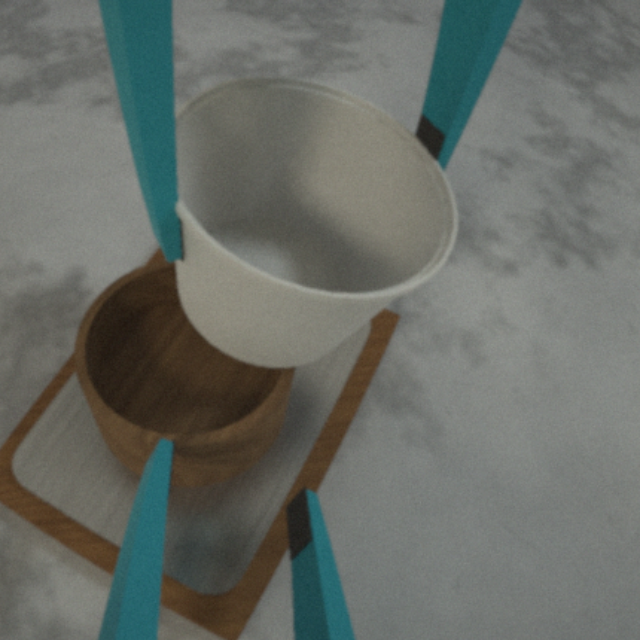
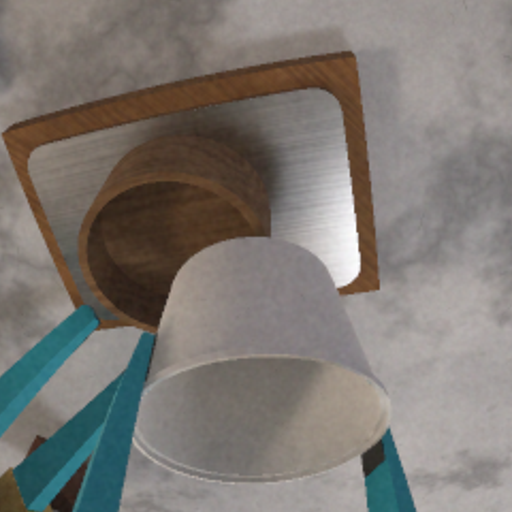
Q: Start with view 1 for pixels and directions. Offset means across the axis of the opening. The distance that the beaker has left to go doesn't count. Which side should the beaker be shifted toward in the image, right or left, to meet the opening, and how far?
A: Left, 22.8 mm

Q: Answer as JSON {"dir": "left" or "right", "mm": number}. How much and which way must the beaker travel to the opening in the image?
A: {"dir": "left", "mm": 22.8}

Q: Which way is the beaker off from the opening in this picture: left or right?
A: right

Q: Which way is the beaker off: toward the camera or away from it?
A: Away from the camera, 14.4 mm.

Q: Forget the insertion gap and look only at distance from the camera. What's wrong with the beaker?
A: Too far from the camera.

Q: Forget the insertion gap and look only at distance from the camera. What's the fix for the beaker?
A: Move it toward the camera.

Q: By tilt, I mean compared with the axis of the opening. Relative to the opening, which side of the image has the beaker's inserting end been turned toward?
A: Left

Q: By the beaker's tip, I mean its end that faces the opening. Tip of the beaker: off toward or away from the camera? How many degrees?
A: Away, 4°

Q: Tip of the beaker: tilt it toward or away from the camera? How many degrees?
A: Toward, 4°
